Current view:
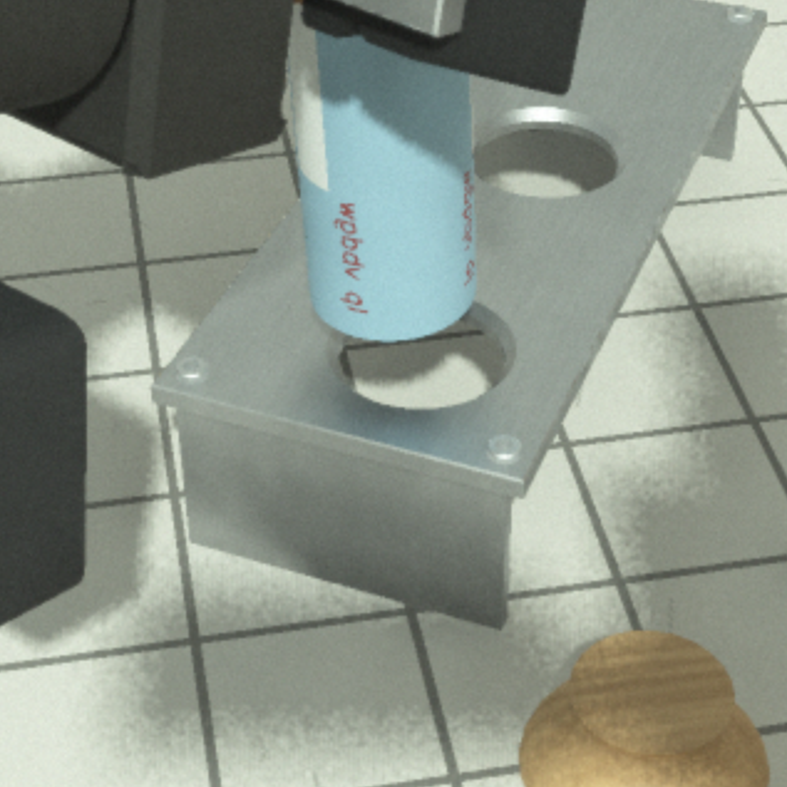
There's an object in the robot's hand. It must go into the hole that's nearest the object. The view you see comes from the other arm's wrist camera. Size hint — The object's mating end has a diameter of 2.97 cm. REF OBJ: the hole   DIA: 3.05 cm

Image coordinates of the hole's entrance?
(421, 347)
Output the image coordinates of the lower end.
(393, 287)
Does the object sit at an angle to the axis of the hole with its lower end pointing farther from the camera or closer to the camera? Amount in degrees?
farther, 2°
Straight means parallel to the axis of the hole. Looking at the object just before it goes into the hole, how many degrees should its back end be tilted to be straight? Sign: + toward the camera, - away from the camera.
-2°
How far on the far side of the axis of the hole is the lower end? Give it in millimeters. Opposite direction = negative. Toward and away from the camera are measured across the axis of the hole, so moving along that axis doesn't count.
+2
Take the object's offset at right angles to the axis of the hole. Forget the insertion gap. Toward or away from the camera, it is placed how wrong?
Too far away from the camera
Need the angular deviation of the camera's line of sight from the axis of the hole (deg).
52°
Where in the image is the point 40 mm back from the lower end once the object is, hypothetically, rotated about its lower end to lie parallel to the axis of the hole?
(391, 91)
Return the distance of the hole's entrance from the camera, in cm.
34.8 cm
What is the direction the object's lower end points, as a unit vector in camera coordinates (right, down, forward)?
[0.04, 0.76, 0.65]
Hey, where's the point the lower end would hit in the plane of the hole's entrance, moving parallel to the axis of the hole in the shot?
(393, 341)
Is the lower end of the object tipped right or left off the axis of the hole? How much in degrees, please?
right, 2°
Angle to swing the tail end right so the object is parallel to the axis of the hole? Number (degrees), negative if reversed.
+2
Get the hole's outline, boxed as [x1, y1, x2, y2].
[337, 297, 505, 401]
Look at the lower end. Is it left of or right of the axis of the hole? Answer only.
left
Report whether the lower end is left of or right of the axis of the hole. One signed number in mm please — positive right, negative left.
-5
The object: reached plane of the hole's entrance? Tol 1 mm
no
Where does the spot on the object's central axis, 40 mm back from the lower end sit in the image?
(381, 95)
